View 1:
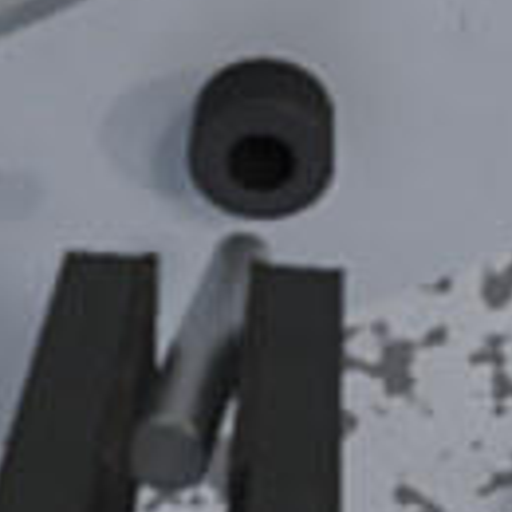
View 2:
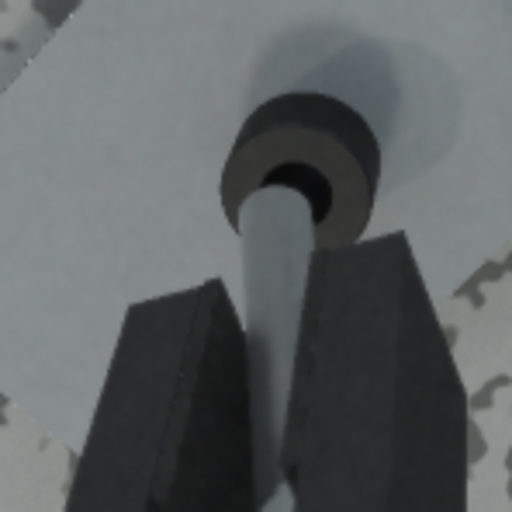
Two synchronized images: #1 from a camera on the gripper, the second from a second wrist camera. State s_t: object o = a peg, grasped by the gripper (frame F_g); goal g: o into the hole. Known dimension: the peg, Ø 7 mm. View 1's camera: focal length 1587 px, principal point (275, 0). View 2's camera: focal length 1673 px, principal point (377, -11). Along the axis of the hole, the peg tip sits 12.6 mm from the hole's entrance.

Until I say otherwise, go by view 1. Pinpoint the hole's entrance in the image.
(261, 162)

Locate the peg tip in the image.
(244, 262)

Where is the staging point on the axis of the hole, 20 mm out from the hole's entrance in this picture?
(253, 278)

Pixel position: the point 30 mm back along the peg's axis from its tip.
(187, 405)

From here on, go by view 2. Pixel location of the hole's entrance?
(296, 195)

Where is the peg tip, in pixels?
(274, 213)

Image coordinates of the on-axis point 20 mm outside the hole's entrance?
(265, 288)

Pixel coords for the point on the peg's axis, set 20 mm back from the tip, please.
(286, 353)

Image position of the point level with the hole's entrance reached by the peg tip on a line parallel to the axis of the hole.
(293, 159)

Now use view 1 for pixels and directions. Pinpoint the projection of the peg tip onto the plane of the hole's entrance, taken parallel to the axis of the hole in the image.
(249, 191)

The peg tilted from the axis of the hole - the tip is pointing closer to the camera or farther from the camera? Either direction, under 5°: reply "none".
farther

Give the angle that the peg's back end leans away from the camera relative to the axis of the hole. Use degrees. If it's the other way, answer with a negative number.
-13.8

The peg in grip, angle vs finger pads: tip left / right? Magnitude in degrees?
right, 6.2°

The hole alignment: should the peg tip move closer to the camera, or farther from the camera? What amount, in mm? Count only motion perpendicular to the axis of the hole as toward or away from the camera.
closer, 4.0 mm

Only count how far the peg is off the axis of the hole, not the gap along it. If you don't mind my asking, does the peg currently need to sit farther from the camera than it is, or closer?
closer

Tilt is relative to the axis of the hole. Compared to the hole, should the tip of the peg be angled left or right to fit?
Left.

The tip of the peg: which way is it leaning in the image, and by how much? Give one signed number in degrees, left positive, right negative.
-7.6°

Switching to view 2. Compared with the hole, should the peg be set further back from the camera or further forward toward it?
Further back

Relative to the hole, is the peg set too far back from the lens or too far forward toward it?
Too far forward toward the lens, 3.8 mm.
